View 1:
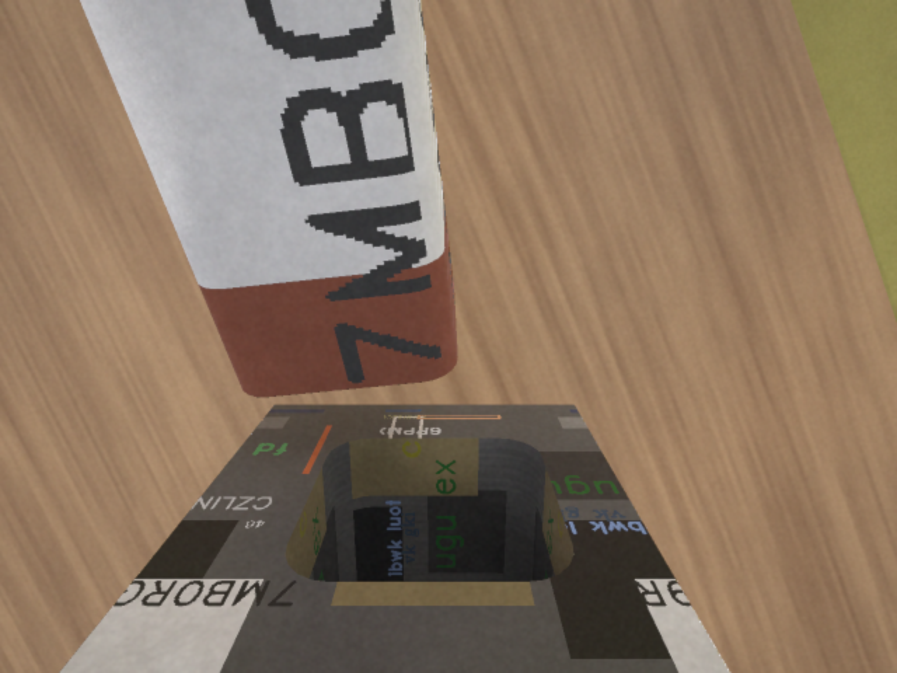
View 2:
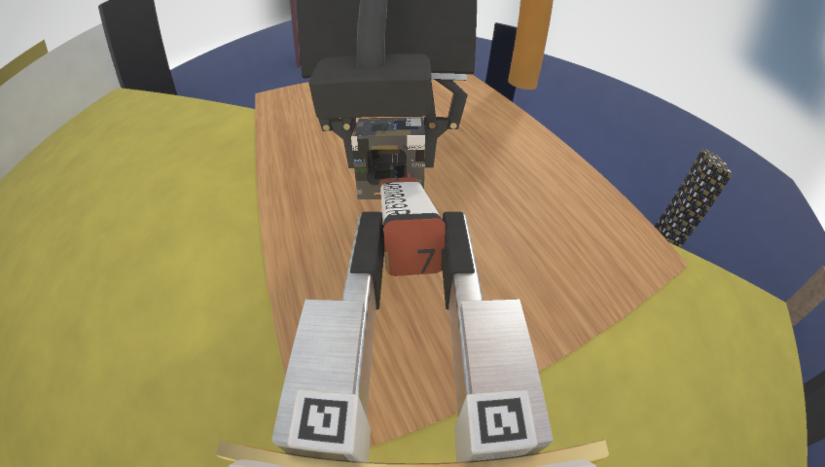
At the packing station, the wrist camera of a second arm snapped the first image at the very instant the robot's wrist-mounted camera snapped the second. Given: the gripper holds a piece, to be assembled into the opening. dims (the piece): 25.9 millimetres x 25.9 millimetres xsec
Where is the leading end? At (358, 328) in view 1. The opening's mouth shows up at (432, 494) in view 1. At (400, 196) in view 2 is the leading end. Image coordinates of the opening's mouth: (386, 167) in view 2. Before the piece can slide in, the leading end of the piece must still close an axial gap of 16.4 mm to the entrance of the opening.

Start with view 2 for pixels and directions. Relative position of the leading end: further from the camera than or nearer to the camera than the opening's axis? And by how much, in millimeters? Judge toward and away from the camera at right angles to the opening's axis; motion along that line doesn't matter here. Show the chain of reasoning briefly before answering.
View 2: leading end at (400, 196), opening at (386, 167)
View 1: leading end at (358, 328), opening at (432, 494)
Let g be the gap along the axis, d the offset away from view 2's camera, and s the offset to the right in view 2
s ≈ 11.6 mm
In view 2 it looks 18.0 mm out along the axis: 0.47 g + 0.88 d - 0.05 s = 18.0
In view 1 it looks 21.3 mm out along the axis: 0.85 g + 0.53 d + 0.08 s = 21.3
Solving: g = 16.2 mm, d = 12.5 mm
Answer: Further, 12.5 mm
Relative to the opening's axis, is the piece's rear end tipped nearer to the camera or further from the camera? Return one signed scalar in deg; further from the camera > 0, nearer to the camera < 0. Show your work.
If it were straight, the piece would be seen about 33° from end-on
It's seen about 15° from end-on
Its rear end leans 33 - 15 = 18° nearer to the camera, so its leading end points further from the camera
Answer: -18
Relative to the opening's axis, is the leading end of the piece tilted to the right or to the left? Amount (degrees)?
Left, 4 deg
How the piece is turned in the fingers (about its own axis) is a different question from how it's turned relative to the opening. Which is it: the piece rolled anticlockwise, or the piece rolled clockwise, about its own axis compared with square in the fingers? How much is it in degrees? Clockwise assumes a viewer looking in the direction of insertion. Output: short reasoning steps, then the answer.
Across its leading end, its midline runs from (381, 197) to (419, 195)
Square in the fingers, that would run from (381, 197) to (419, 196)
So it's rolled about 1° anticlockwise
Answer: Anticlockwise, 1 deg
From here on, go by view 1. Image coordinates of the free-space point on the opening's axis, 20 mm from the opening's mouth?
(431, 328)
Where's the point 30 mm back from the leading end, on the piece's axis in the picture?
(299, 81)
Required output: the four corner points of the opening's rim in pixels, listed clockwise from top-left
(335, 438), (535, 438), (585, 581), (270, 581)
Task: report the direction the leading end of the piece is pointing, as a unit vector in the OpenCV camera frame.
[0.11, 0.83, 0.55]
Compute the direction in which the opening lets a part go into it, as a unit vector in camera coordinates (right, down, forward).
[0.00, 0.96, 0.27]
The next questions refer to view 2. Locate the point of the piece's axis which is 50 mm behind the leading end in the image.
(406, 219)
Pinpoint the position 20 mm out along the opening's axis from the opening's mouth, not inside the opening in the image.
(384, 182)
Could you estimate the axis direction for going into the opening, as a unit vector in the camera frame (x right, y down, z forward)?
[0.00, -0.63, 0.78]
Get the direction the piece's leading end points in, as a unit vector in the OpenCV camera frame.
[-0.11, -0.36, 0.93]
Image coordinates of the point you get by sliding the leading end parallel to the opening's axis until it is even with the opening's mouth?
(400, 184)
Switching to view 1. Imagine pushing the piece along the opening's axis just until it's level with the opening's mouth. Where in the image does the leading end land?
(364, 440)
